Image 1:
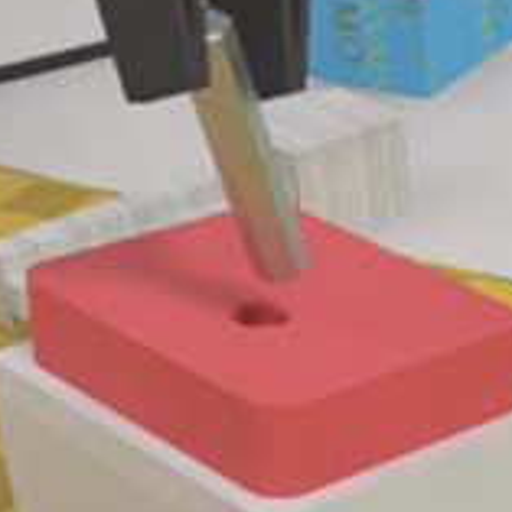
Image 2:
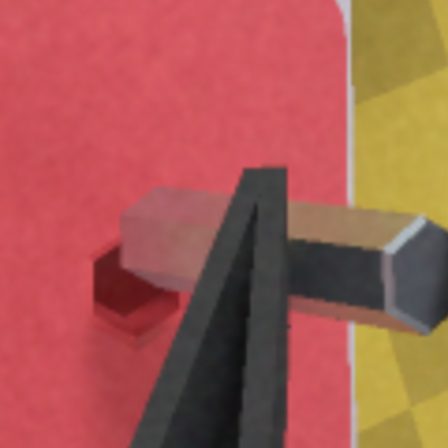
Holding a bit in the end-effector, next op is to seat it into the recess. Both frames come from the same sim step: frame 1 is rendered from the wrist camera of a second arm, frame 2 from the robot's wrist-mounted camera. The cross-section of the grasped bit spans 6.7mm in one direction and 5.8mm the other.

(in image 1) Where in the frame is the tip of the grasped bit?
(282, 268)
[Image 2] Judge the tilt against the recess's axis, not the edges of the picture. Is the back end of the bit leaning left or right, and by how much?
Right, 21.0°
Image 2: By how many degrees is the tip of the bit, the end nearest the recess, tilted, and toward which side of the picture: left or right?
21.0° to the left
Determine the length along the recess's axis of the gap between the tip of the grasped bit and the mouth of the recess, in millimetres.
7.4 mm
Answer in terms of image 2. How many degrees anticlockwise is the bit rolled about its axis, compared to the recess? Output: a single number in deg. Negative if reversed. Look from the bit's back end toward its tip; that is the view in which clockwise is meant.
0.3
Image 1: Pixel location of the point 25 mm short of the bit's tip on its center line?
(222, 92)
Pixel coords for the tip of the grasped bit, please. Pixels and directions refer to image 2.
(154, 235)
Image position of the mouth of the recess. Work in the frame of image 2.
(137, 287)
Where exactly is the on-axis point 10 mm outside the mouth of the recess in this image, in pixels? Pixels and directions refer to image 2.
(155, 315)
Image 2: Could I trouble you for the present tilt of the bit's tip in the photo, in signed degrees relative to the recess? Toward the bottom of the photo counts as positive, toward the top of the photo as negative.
+4.4°
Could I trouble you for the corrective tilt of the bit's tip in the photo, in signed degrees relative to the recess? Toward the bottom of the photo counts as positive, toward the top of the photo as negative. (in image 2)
-4.4°
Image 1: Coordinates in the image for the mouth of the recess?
(260, 313)
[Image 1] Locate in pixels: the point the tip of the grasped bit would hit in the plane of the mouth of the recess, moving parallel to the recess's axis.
(284, 327)
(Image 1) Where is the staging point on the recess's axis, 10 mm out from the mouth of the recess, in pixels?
(258, 235)
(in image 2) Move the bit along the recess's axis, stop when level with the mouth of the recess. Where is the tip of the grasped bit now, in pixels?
(141, 218)
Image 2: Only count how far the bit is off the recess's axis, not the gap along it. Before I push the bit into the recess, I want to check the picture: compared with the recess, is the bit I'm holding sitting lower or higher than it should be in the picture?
higher
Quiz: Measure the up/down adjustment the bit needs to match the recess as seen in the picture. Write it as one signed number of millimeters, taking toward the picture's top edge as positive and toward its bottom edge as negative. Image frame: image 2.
-4.8 mm
